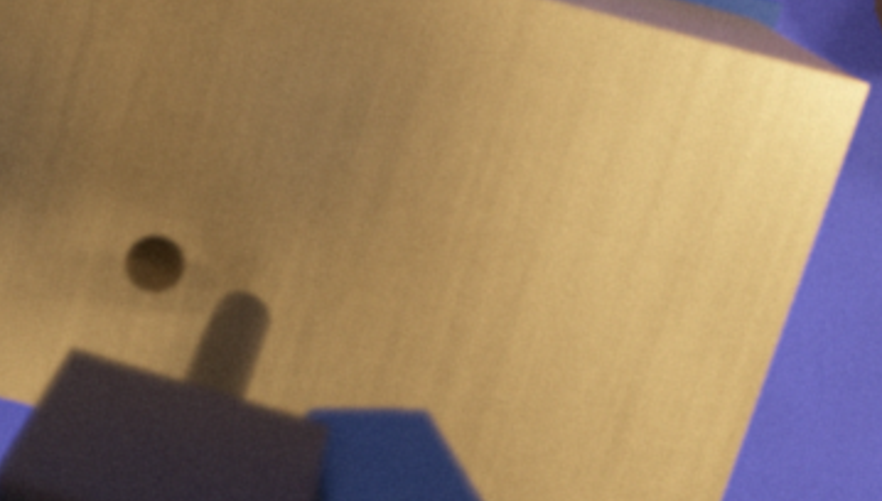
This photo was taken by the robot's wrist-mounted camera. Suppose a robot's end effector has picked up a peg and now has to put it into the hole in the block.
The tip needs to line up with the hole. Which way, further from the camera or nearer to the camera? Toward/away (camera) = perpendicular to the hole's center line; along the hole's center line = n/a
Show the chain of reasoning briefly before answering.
Tip at [241, 319], hole at [154, 264]
Gap along the axis ≈ 5.1 mm
Pushed straight in, it lands at [237, 296]
Its miss has a component of 38.8 px further from the camera
Scale that way ≈ 12.19 px/mm
Offset = 38.8 / 12.19 = 3.2 mm
Final answer: nearer
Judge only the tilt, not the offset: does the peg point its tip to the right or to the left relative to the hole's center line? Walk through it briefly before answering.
Tip at [241, 319]
20 mm back along its center line: [197, 431]
If it were straight, that would be at [257, 429]
The difference has a component of 59.6 px to the left
At about 15.45 px/mm, that's 59.6 / 15.45 = 3.9 mm
Its back end leans asin(3.9 / 20) = 11° that way, so its tip points to the right
Final answer: right
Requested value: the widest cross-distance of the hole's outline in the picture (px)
61
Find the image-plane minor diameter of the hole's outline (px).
58
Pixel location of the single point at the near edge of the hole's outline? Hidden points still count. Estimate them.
[152, 235]
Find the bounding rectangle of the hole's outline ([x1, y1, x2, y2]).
[124, 235, 185, 292]
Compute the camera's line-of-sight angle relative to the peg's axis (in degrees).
23
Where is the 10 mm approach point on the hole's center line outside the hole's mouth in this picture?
[155, 308]
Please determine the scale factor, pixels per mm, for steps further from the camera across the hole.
12.2
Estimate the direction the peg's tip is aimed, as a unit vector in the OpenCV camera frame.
[0.18, -0.21, 0.96]
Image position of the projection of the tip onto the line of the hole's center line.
[155, 286]
